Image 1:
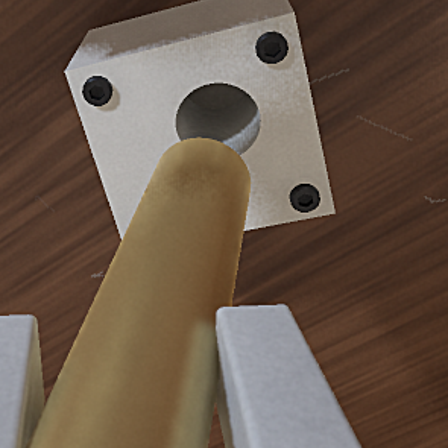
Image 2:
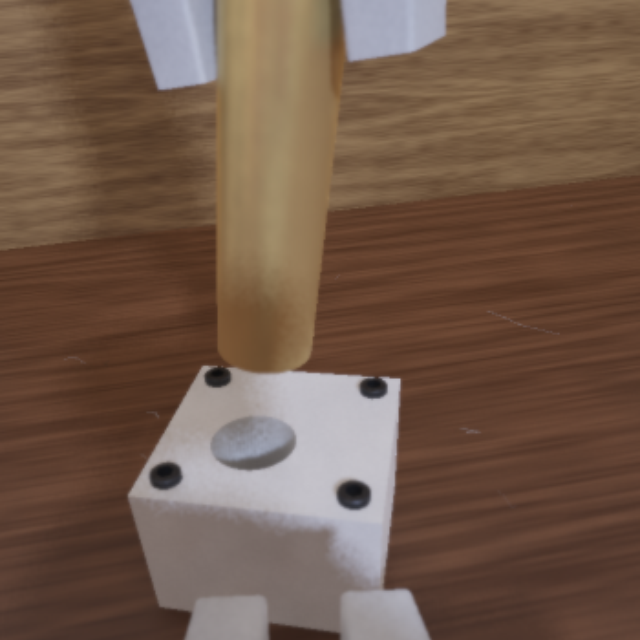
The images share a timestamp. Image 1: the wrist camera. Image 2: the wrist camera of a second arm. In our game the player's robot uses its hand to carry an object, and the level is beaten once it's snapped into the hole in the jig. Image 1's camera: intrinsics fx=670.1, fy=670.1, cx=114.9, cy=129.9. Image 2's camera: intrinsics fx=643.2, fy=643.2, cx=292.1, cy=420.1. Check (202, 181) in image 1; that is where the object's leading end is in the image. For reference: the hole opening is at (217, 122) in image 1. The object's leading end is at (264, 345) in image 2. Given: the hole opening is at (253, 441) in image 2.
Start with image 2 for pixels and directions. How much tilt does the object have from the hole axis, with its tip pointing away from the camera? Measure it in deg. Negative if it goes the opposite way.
4

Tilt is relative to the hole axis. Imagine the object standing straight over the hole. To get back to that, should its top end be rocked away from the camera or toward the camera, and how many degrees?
Away from the camera, 4 degrees.

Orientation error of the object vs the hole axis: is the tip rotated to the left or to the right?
Left
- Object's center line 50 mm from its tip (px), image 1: (138, 386)
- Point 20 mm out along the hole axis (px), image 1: (220, 166)
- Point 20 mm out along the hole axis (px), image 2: (243, 356)
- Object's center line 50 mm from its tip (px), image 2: (282, 26)
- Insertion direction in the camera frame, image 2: [0.05, 0.80, 0.60]
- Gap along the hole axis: 21.4 mm
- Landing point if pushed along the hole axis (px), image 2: (273, 438)
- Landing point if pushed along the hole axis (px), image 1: (201, 133)

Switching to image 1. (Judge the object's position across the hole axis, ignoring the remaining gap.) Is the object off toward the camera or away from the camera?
away from the camera

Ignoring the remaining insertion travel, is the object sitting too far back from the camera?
Yes.

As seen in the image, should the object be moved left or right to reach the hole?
Right

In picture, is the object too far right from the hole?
No
